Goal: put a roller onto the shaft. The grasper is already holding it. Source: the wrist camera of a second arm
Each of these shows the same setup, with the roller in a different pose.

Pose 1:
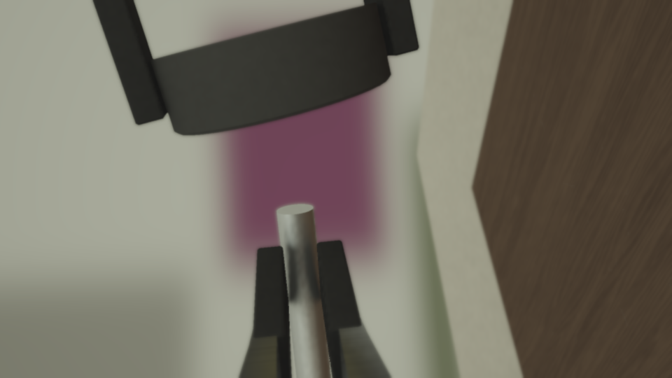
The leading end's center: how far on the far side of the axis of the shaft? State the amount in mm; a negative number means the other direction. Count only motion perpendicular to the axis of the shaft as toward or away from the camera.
0

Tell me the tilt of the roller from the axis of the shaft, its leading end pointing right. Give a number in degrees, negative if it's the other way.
9

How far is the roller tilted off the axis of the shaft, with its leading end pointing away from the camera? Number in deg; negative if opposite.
2

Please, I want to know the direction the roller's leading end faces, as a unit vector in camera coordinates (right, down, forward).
[0.24, 0.93, 0.28]

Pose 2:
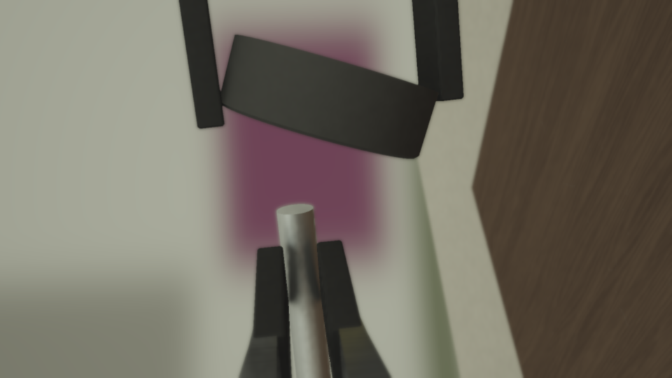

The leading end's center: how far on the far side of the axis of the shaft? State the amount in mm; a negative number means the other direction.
8

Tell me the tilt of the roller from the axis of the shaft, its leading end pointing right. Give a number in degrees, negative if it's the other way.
-21

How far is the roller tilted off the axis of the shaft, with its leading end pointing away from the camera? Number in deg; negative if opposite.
-3

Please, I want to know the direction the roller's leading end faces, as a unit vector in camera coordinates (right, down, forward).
[-0.27, 0.95, 0.17]

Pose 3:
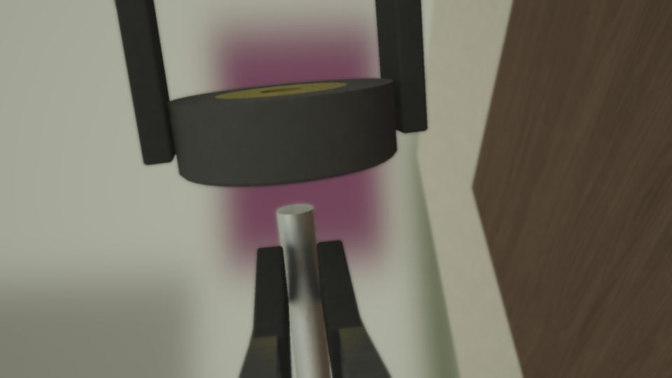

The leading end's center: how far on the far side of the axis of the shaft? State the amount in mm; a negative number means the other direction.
0

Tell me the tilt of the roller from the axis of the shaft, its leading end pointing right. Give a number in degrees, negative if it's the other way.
0

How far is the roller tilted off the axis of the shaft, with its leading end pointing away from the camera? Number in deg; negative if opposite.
0

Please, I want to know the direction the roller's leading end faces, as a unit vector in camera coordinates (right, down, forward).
[0.09, 0.97, 0.24]

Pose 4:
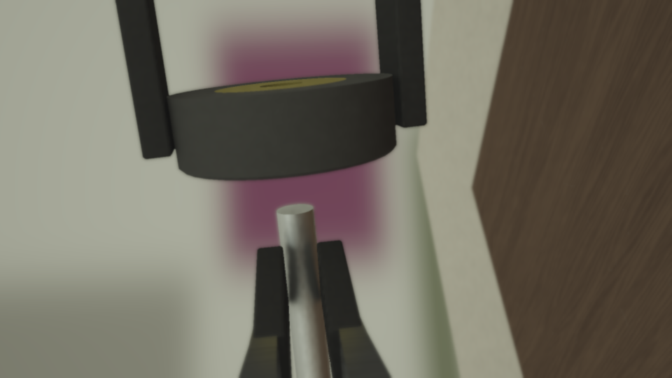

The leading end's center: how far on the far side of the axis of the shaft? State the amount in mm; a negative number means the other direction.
0

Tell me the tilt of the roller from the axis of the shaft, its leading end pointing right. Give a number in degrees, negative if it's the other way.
0

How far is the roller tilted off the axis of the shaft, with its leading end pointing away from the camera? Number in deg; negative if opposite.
0

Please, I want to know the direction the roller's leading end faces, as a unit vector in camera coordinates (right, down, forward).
[0.09, 0.97, 0.24]

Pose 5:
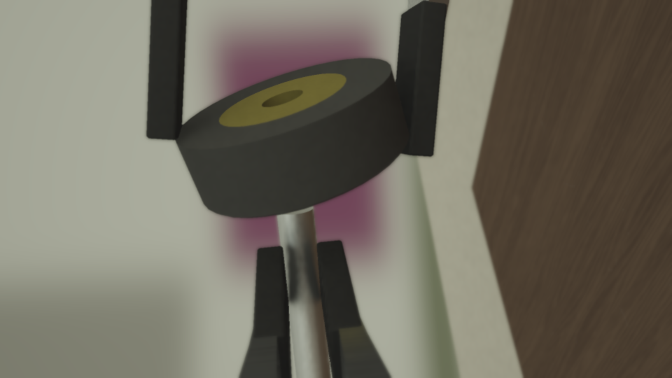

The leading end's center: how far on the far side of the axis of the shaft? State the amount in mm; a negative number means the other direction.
0

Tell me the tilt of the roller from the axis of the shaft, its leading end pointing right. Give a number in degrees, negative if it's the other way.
13

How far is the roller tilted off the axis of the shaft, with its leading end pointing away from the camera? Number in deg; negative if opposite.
10

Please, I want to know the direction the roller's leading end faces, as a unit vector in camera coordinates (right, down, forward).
[0.29, 0.87, 0.41]

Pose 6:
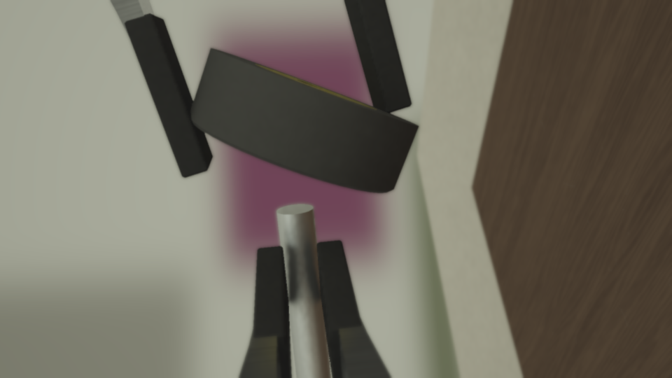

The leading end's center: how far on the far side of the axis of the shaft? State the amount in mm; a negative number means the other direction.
1

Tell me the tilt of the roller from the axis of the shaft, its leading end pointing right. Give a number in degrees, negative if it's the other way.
-26

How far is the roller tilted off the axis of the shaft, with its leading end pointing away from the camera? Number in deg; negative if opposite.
-1

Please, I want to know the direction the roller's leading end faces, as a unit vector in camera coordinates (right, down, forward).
[-0.35, 0.92, 0.18]

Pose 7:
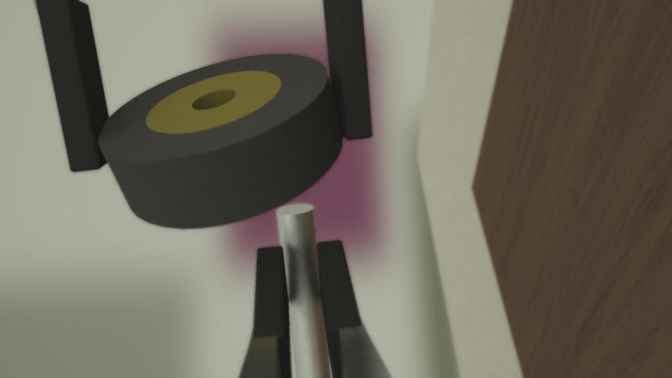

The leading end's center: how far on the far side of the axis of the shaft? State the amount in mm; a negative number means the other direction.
-1

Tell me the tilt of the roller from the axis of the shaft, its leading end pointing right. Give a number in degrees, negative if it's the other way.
10

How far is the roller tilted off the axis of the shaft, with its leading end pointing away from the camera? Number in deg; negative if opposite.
17

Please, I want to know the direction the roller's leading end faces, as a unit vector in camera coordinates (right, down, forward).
[0.21, 0.82, 0.52]
